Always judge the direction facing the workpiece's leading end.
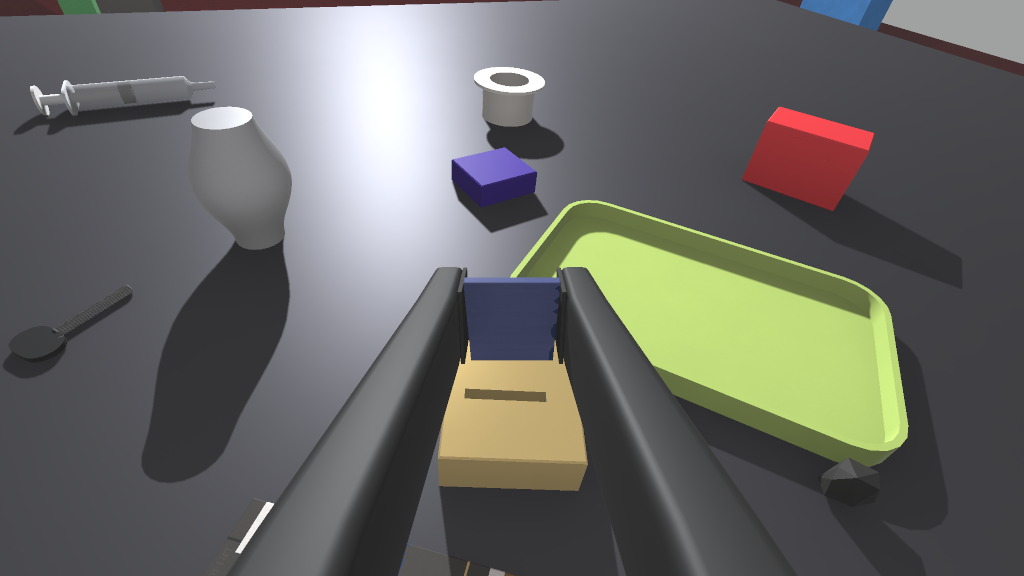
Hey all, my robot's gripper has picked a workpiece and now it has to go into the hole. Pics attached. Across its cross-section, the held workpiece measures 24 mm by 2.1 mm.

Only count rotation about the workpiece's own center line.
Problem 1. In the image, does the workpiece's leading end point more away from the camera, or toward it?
away
